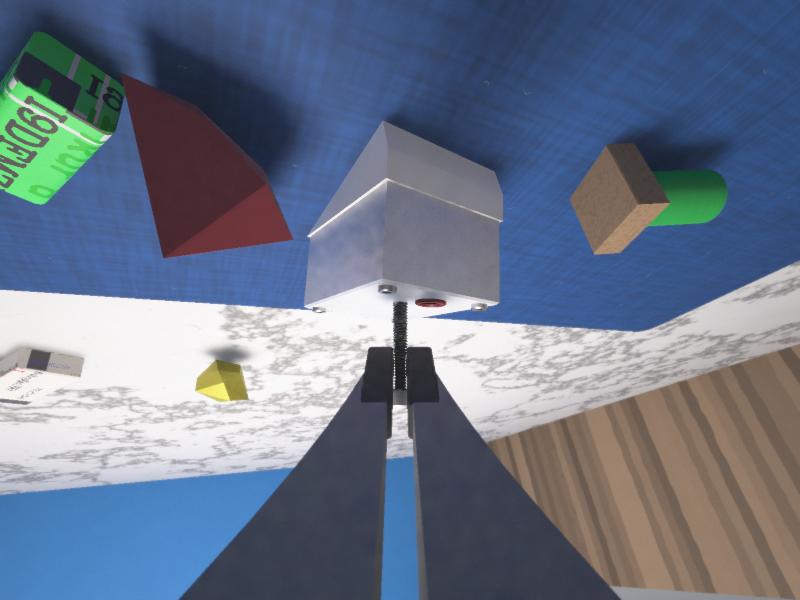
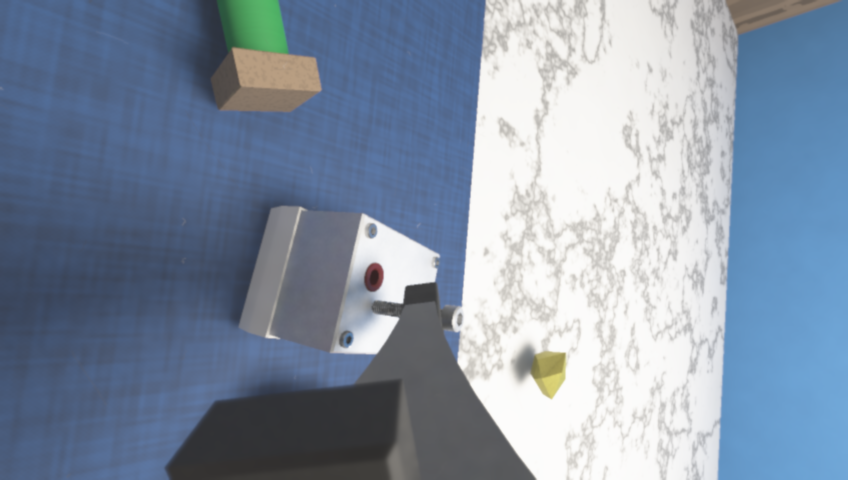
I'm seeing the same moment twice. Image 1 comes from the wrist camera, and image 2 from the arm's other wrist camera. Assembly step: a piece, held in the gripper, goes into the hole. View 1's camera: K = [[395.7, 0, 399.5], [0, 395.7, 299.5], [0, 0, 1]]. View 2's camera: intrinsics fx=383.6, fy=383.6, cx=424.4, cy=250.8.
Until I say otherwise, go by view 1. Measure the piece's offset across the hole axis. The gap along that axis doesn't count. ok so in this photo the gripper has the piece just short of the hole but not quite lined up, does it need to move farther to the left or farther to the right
farther to the right
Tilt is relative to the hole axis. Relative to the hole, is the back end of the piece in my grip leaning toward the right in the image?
Yes
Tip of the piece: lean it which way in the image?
Right
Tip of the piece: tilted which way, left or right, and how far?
3° to the left
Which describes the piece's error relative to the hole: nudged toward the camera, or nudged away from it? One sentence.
It's nudged toward the camera.
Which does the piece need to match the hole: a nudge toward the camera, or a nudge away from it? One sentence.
It needs a nudge away from the camera.
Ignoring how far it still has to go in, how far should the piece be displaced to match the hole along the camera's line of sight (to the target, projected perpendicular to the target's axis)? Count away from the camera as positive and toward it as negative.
+3.8 mm
